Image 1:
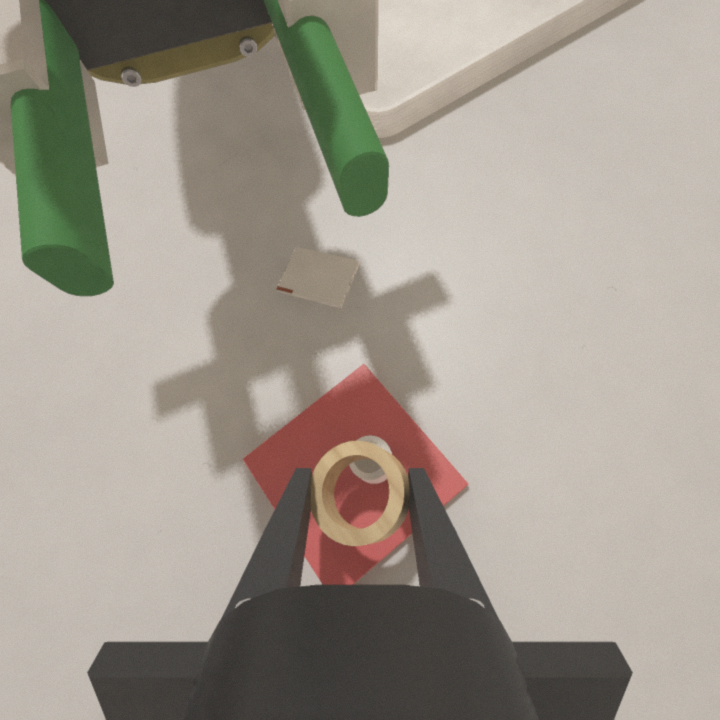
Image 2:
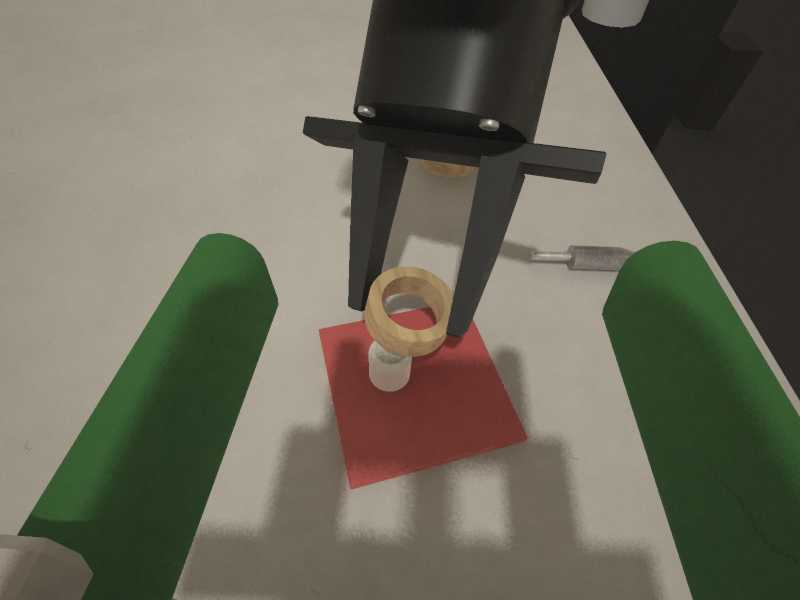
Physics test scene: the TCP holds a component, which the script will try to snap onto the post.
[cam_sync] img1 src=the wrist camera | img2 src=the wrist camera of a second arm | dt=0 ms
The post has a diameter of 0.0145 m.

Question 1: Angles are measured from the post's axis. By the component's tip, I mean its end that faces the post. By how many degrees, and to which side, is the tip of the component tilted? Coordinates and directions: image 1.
10° to the right

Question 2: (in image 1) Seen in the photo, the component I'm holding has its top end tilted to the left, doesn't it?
Yes

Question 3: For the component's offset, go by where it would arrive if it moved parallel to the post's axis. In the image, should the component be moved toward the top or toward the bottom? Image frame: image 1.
Top

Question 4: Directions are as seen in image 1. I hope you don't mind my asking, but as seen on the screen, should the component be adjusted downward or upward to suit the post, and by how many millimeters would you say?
Upward, 11.6 mm

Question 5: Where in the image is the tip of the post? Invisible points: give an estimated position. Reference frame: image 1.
[369, 456]

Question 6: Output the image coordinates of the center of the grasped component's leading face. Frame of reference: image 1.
[365, 493]

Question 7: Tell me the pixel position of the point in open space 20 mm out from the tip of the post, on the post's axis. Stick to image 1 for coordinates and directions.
[360, 446]

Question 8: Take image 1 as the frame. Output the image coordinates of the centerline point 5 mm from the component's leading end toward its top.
[360, 492]

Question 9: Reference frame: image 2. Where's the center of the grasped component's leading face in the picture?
[406, 318]

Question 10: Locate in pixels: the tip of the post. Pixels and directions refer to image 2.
[390, 350]

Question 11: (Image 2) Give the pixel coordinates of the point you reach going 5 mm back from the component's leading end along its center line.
[410, 310]

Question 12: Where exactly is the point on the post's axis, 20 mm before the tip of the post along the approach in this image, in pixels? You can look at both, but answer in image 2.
[392, 314]

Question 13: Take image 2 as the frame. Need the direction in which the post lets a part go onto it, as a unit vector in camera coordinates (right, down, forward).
[-0.04, 0.62, 0.79]

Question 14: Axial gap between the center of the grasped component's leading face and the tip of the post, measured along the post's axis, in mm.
3.6 mm

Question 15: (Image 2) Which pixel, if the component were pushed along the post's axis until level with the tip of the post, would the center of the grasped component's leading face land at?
[406, 324]

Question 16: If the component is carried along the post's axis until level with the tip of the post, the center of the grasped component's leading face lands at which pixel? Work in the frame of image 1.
[366, 493]

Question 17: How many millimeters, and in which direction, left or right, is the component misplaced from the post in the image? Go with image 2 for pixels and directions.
4.7 mm, right

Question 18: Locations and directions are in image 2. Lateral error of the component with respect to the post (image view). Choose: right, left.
Right
